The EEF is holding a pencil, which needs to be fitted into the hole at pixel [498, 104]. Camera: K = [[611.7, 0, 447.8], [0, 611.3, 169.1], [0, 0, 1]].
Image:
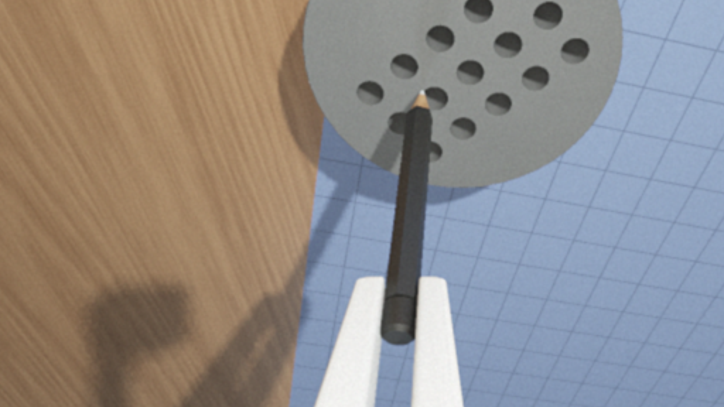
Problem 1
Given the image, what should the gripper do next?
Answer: Swing the pencil's rear end 8.6° to the near side, pivoting on its leading end. Shift the pencil 23.8 mm right and 6.4 mm to the far side. Then push it straight in.

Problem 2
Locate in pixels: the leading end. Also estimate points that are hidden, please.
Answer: [422, 91]

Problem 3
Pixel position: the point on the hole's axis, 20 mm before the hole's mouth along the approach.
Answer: [502, 138]

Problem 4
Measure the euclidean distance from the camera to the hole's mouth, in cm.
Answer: 19.6 cm

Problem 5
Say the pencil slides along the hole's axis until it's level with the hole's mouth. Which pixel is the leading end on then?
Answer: [422, 88]
